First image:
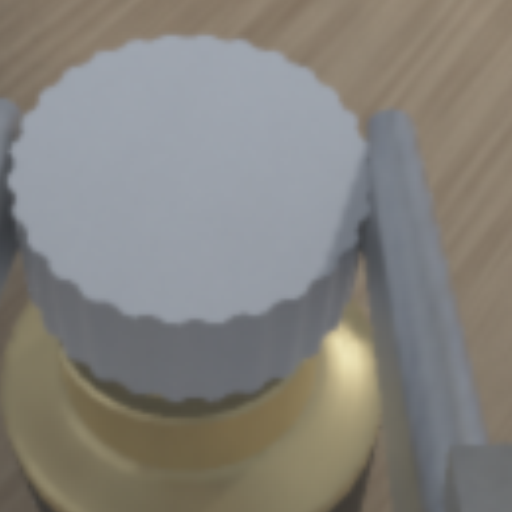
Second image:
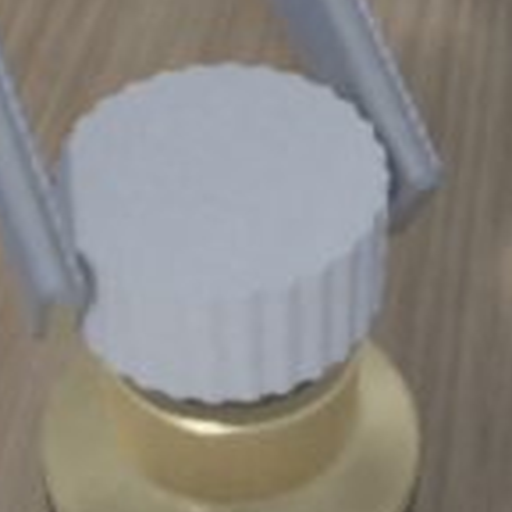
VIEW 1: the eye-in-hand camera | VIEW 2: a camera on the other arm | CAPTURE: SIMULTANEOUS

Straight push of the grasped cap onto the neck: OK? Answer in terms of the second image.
Not yet. Tilt the grasped cap's top 2° right, pivoting on its lower end. Move the grasped cap 0.6 mm right and 0.8 mm to the far side. Then slide it straight on.
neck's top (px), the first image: (184, 301)
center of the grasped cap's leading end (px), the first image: (190, 254)
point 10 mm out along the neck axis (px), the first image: (179, 247)
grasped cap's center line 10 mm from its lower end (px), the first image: (190, 194)
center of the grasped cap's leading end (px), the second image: (224, 277)
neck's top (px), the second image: (231, 325)
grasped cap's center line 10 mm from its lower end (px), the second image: (220, 204)
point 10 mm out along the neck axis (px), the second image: (231, 256)
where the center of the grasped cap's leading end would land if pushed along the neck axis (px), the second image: (224, 331)
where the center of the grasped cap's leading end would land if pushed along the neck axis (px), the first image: (193, 297)
